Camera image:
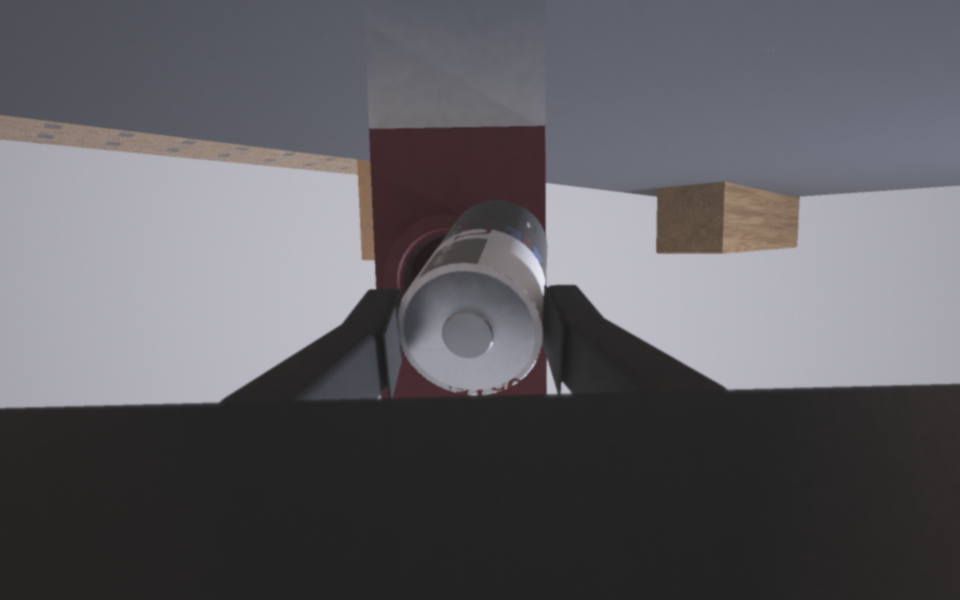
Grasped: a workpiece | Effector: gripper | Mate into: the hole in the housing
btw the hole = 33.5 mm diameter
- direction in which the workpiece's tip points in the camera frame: [0.14, -0.40, 0.90]
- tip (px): [497, 249]
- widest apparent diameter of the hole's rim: 93 px
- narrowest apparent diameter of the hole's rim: 92 px
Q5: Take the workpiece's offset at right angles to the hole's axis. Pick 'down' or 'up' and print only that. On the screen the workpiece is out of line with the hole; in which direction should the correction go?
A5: down
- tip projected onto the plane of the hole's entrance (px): [496, 248]
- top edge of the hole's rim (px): [449, 233]
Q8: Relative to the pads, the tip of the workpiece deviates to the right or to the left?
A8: right
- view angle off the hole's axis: 5 deg
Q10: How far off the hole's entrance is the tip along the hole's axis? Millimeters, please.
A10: Hard to tell from nearly end-on: roughly 2 to 20 mm. A side view would settle it.
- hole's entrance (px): [449, 280]
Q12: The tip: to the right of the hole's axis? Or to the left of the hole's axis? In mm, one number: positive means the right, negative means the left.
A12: 16.7
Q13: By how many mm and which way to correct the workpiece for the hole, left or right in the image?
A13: 16.7 mm left
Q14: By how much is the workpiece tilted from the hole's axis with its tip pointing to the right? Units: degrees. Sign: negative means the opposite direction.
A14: 9
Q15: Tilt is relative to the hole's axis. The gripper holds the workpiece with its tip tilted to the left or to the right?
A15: The tip is tilted to the right.
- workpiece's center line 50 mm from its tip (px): [475, 312]
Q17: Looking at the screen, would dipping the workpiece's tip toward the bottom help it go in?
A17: Yes
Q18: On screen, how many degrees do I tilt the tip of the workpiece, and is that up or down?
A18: 17°, down
